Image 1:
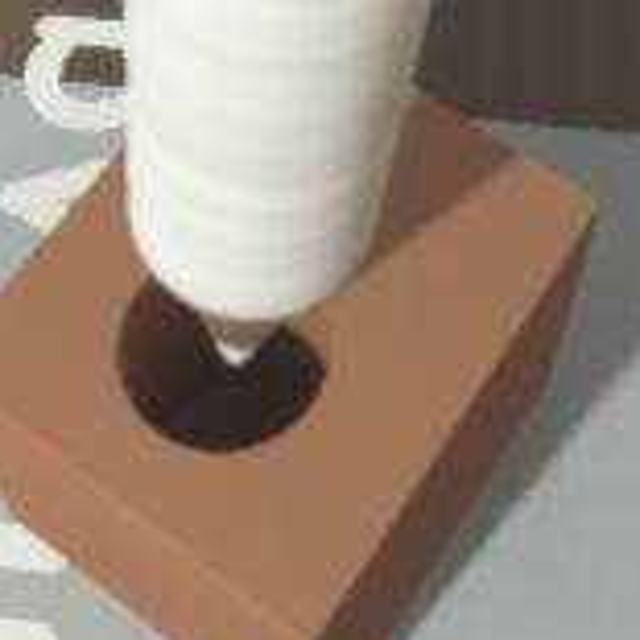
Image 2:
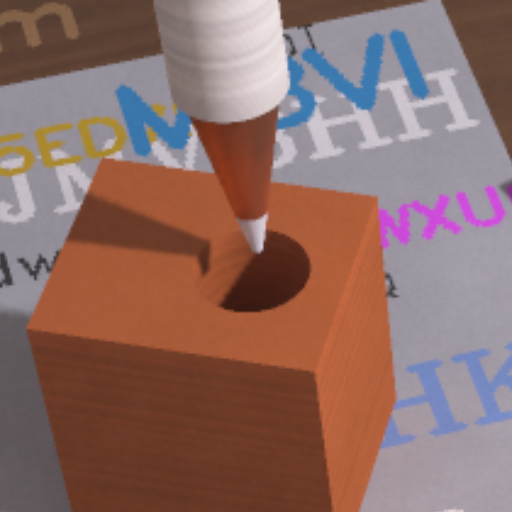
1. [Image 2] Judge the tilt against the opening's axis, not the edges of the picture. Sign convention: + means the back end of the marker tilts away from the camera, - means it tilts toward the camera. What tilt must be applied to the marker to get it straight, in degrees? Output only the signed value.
-5
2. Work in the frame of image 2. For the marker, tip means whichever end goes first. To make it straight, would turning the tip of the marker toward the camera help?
No
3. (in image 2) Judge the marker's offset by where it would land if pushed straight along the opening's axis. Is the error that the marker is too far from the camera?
Yes
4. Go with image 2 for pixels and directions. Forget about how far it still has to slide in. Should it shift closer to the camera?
Yes
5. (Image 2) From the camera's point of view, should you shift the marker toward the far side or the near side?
The near side
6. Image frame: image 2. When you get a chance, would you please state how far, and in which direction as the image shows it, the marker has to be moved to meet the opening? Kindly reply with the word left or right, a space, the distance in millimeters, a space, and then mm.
left 1 mm
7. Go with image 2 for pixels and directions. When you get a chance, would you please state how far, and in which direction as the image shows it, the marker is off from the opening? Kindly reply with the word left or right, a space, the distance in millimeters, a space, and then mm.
right 1 mm
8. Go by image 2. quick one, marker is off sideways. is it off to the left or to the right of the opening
to the right
